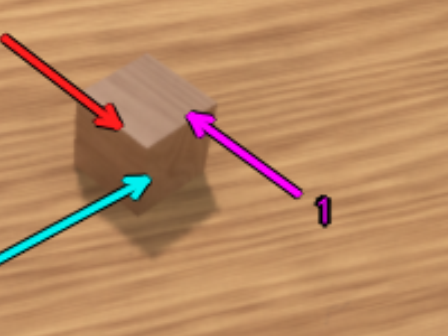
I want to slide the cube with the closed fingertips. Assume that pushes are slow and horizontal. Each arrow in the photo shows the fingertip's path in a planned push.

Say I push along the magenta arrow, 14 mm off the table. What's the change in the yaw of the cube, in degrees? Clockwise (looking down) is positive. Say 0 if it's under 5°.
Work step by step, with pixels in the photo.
The push goes from (297, 193) to (191, 116).
In the photo, it goes mostly left.
The center of mass is at (142, 134). Projected to the push's height, it's at (144, 121).
The push's line passes above the center of mass.
Pushing left, above the center of mass, turns it counterclockwise.
Answer: -51
